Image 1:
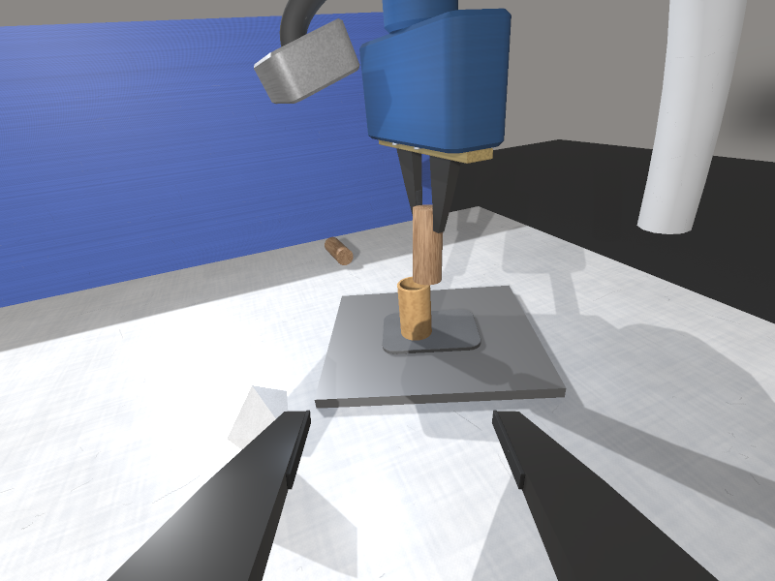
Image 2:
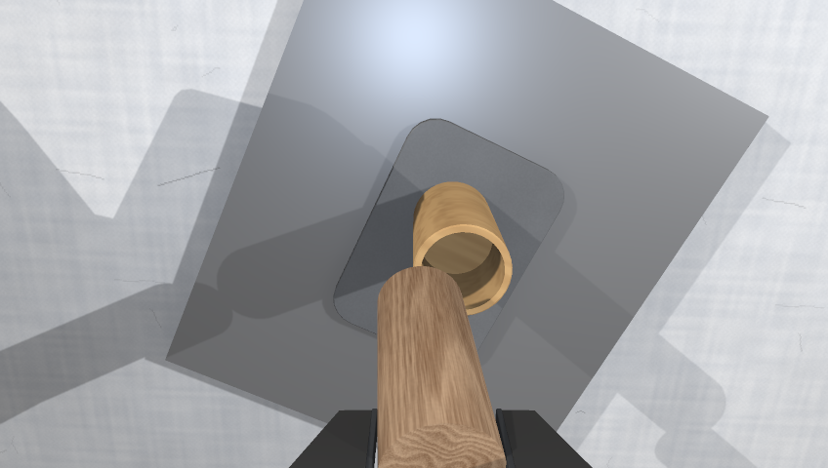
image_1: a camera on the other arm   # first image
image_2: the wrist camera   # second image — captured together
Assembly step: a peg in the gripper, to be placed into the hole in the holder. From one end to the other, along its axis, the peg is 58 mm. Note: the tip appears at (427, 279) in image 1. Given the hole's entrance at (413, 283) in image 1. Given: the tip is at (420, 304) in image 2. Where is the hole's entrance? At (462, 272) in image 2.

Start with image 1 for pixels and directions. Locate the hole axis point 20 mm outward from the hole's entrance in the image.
(412, 261)

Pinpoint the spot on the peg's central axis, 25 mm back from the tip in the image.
(427, 250)

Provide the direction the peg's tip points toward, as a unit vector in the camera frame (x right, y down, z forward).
[0.03, 0.92, 0.40]

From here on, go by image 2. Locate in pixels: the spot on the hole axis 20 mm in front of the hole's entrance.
(469, 303)

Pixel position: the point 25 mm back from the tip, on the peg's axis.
(427, 360)

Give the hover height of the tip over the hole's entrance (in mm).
6.9

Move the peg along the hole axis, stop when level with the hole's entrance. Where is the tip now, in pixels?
(419, 293)

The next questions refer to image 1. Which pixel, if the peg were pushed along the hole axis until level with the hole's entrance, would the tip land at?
(427, 287)

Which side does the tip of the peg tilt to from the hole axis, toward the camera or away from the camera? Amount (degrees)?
5° toward

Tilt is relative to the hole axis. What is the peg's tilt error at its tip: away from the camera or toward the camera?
The tip is off by 5° toward the camera.

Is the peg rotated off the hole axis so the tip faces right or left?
left

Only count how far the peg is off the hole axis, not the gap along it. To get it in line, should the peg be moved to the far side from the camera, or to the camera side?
To the far side from the camera, 7.6 mm.

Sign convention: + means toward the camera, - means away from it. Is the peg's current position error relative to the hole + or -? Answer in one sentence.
The error is +.
